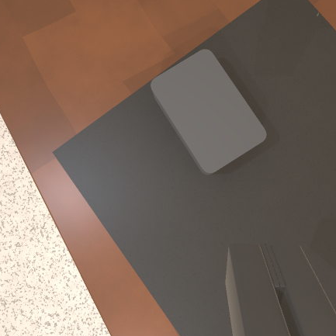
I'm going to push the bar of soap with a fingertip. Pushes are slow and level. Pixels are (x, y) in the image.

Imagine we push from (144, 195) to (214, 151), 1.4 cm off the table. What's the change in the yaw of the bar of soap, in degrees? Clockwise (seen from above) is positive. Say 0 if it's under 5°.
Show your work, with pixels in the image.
In the image, it goes mostly right.
The center of mass is at (206, 113).
The push's line passes below the center of mass.
Pushing right, below the center of mass, turns it counterclockwise.
Answer: -28
